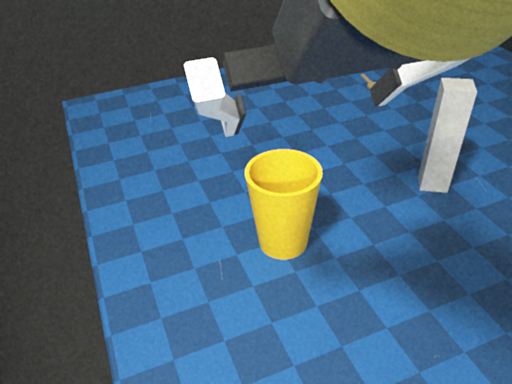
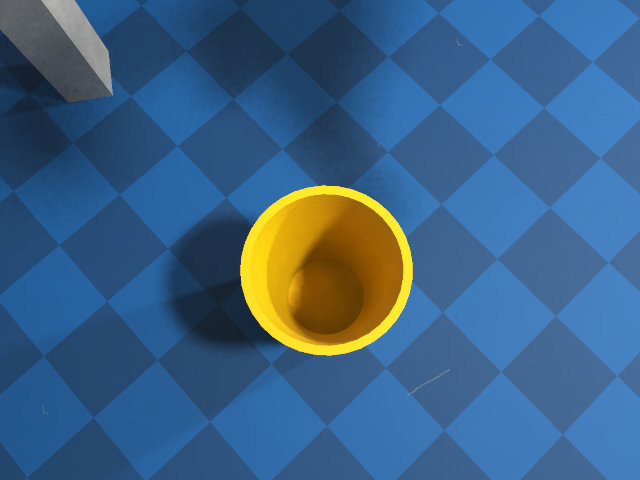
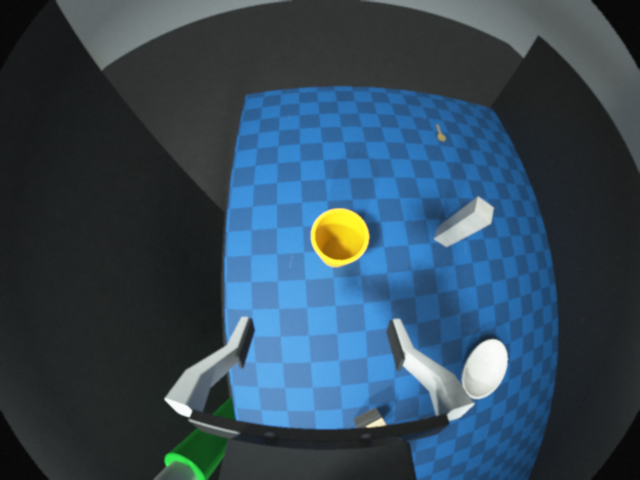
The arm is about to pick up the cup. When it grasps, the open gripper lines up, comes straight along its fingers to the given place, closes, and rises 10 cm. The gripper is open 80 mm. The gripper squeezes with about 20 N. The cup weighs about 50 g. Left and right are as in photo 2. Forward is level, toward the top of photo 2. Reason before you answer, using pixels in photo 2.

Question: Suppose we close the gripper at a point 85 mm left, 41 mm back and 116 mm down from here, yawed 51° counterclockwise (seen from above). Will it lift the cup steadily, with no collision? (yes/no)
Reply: Open fingertips: (219, 271) and (424, 273)
Their height above the table: 80 mm
Way in: clear.
The fingers overlap it by 11 mm from their tips.
Width at the pads: 64 mm
Once gripped, the pads press on it head-on.
Weight: about 50 g
Center of mass: (326, 285)
The pads can hold that.
Answer: yes
